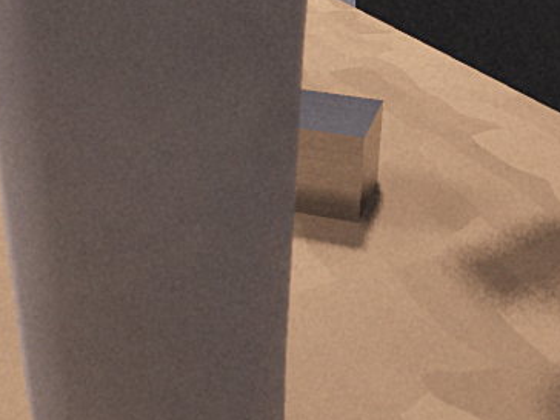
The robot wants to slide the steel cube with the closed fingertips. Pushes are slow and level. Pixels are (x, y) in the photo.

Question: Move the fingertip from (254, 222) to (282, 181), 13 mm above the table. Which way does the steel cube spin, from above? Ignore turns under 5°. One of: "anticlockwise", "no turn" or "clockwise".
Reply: clockwise
